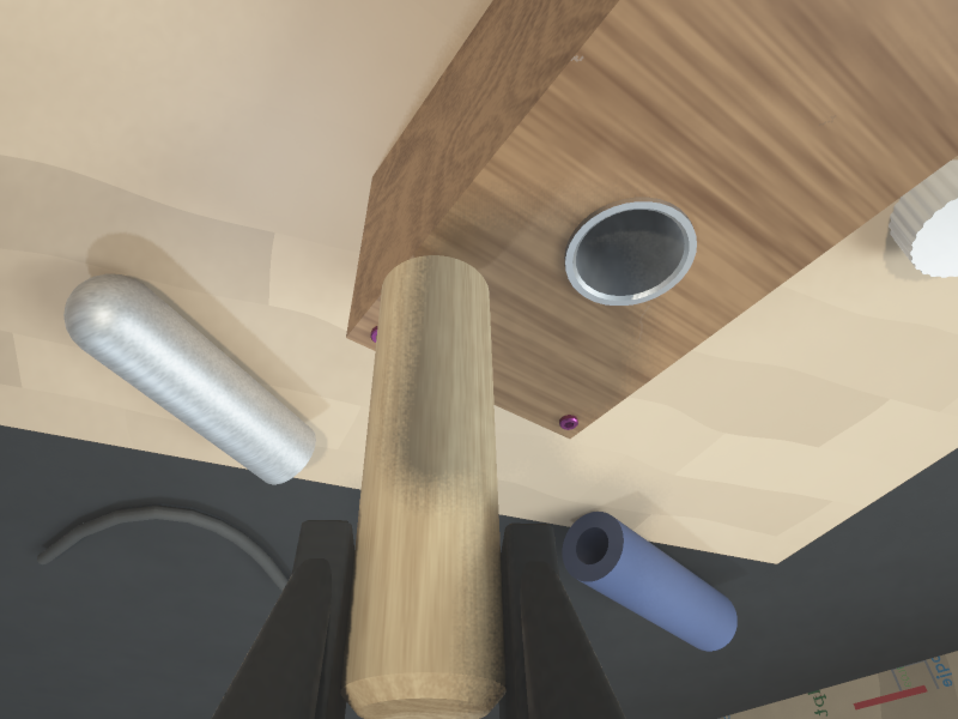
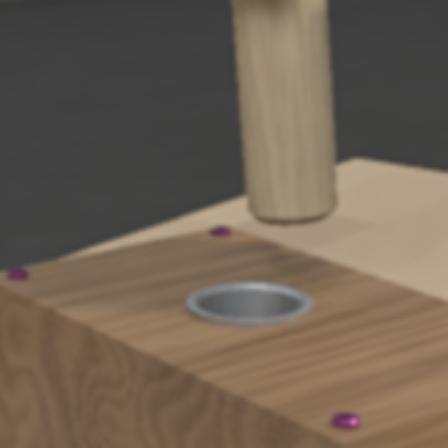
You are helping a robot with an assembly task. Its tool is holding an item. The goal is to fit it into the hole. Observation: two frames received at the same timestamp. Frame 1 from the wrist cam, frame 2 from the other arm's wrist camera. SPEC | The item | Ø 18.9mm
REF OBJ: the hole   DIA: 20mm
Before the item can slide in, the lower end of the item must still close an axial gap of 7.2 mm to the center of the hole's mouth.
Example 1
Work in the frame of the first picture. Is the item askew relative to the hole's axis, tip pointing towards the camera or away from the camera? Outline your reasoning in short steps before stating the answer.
If it were straight, the item would be seen about 41° from end-on
It's seen about 45° from end-on
Its rear end leans 45 - 41 = 4° away from the camera, so its tip points towards the camera
=> Towards

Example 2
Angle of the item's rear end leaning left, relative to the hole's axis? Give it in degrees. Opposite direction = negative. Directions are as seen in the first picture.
+1

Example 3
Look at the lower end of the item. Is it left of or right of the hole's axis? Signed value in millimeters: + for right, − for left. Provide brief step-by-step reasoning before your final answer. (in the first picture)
Tip at (435, 287), hole at (630, 257)
Gap along the axis ≈ 7.2 mm
Pushed straight in, it lands at (436, 262)
Its miss has a component of 192.8 px left
Scale that way ≈ 5.43 px/mm
Offset = 192.8 / 5.43 = 35.5 mm
=> -35.5
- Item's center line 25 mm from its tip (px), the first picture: (432, 403)
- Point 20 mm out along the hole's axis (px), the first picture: (652, 333)
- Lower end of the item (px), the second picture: (293, 217)
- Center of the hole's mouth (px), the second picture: (250, 301)
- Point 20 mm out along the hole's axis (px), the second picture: (250, 199)
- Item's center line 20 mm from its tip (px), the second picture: (287, 122)
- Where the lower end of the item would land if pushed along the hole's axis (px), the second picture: (293, 250)

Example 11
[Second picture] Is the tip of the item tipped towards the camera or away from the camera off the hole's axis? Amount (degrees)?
1° towards

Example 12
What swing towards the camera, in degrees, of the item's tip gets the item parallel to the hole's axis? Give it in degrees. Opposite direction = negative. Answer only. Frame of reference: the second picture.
-1
